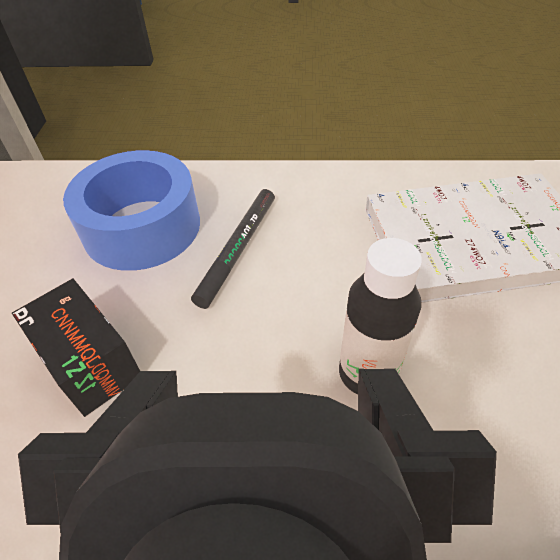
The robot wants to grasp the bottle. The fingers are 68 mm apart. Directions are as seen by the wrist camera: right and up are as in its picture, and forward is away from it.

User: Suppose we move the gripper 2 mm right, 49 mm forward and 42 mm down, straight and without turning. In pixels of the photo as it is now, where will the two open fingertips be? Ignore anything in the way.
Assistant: (204, 452) and (344, 451)

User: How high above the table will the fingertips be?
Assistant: 75 mm

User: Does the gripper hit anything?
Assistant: No.

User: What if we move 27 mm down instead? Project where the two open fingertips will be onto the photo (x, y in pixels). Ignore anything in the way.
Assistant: (177, 463) and (357, 462)

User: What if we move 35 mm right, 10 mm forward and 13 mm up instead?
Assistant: (271, 351) and (442, 349)
